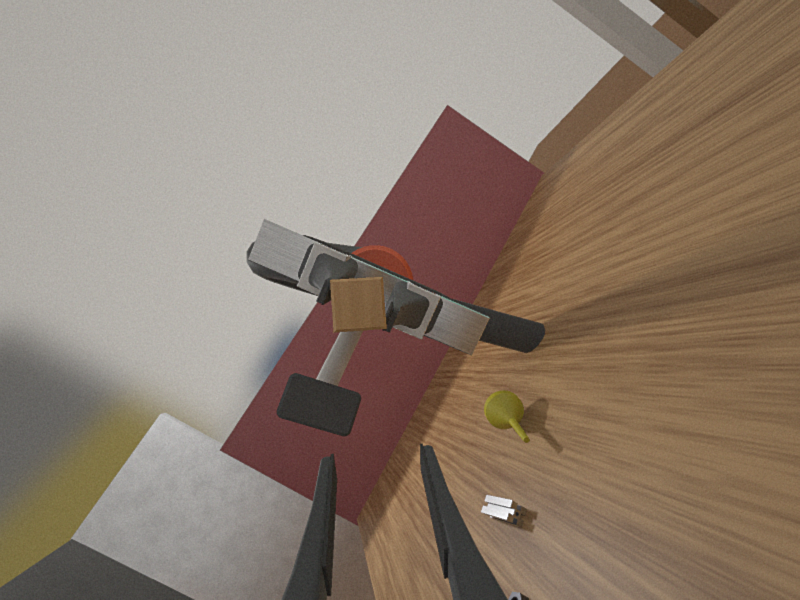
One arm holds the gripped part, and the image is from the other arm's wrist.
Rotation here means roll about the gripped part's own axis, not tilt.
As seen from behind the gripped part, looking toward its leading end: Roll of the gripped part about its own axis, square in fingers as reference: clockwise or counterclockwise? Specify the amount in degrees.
clockwise, 27°
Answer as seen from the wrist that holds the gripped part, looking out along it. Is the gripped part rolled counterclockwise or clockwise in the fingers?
clockwise
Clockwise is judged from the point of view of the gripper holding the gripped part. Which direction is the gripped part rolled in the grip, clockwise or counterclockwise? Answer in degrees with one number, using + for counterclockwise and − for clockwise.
-27
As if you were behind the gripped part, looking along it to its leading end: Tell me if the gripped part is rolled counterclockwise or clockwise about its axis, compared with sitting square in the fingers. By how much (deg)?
clockwise, 27°
